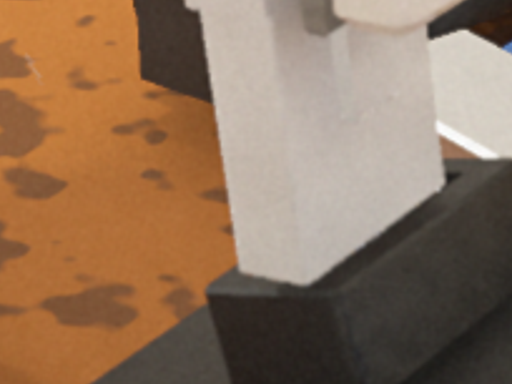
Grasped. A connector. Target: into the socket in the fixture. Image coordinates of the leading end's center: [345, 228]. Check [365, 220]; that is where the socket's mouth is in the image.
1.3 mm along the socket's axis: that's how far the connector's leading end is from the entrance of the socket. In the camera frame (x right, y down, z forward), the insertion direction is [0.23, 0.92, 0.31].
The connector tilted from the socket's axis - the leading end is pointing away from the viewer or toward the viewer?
Away

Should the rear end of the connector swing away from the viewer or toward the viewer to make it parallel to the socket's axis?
Away

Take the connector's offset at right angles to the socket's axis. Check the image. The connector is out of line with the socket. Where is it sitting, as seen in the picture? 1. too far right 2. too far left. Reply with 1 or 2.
2

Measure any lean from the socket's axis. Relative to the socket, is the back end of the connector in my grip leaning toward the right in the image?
Yes

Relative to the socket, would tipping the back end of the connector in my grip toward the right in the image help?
No

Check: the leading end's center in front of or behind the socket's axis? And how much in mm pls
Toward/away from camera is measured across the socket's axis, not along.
4.5 mm in front

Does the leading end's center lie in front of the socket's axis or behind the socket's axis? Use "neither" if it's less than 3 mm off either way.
In front

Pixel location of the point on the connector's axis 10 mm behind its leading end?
[329, 108]

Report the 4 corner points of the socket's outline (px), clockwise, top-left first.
[258, 270], [399, 172], [466, 172], [327, 272]

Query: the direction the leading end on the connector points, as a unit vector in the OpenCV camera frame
[0.10, 0.91, 0.40]

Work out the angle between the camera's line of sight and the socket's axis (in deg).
71

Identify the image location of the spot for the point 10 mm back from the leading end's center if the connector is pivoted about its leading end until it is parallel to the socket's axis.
[312, 107]

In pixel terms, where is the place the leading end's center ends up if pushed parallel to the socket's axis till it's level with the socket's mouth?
[349, 243]
